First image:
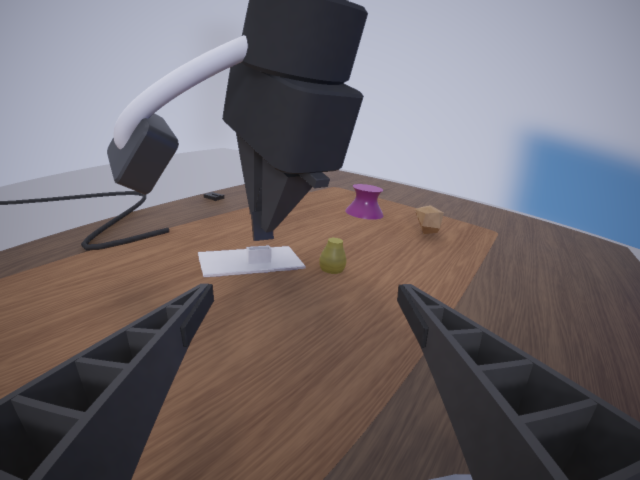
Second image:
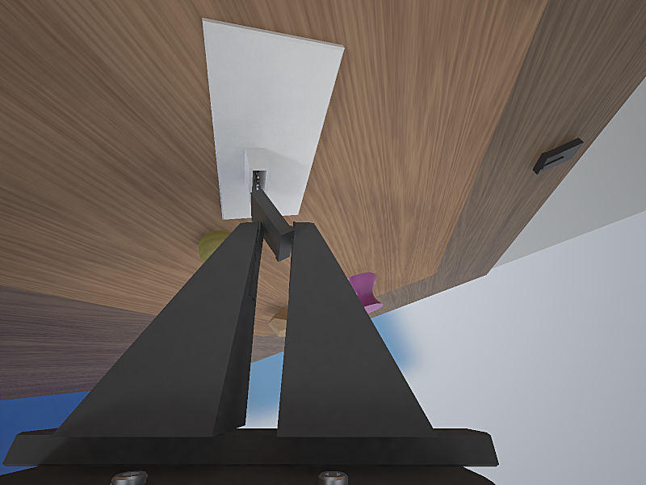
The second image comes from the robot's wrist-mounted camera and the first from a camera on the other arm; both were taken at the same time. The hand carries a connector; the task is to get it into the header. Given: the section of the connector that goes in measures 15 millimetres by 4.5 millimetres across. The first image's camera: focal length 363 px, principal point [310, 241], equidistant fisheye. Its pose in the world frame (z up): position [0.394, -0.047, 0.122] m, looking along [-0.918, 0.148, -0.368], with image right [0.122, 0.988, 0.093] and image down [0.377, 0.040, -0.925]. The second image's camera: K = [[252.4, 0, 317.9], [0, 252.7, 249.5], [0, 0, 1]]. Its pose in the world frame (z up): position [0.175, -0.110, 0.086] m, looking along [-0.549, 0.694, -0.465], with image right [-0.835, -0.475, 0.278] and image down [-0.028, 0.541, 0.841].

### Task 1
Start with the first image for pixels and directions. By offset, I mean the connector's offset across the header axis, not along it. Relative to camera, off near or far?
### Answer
Near
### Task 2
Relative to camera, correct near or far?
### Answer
Far
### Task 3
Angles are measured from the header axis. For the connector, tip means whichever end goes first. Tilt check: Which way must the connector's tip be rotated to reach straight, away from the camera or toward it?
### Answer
The tip must be rotated 17° away from the camera.
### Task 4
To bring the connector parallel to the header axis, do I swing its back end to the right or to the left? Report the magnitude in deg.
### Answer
8° right
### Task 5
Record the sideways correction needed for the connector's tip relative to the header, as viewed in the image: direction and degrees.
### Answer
Left, 8°
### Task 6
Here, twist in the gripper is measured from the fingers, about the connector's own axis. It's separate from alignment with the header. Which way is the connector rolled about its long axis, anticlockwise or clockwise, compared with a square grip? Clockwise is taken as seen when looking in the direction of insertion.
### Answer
clockwise
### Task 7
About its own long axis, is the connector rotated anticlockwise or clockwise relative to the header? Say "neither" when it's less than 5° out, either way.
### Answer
neither
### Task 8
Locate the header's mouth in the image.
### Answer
[259, 248]
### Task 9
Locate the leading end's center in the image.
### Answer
[263, 240]
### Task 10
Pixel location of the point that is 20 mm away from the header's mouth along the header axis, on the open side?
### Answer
[260, 223]
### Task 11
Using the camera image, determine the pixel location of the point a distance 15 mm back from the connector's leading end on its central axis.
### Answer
[261, 219]
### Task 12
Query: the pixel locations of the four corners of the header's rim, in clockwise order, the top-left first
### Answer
[248, 247], [268, 246], [269, 248], [249, 250]
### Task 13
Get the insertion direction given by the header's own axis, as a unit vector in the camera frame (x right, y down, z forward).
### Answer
[-0.09, 0.93, 0.37]
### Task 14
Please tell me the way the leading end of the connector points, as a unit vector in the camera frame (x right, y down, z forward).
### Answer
[0.07, 0.99, 0.10]
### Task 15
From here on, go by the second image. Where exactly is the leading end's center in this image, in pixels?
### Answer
[256, 205]
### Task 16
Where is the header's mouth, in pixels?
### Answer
[258, 186]
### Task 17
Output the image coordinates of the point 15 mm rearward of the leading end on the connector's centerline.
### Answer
[276, 233]
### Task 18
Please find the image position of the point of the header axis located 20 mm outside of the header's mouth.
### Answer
[268, 227]
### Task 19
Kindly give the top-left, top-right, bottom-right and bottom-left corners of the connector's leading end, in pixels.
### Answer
[250, 192], [261, 188], [261, 216], [251, 220]
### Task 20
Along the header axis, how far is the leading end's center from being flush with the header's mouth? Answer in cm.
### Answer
0.7 cm
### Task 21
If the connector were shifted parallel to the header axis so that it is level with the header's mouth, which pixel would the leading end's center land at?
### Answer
[253, 191]
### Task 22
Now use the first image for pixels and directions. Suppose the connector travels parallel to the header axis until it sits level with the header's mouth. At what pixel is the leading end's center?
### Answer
[263, 248]
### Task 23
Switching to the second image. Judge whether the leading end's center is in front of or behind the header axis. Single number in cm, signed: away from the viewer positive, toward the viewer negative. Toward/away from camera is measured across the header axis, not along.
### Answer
+0.2
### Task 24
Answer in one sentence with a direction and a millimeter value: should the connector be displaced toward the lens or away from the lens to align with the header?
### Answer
It should be displaced 2 mm toward the lens.
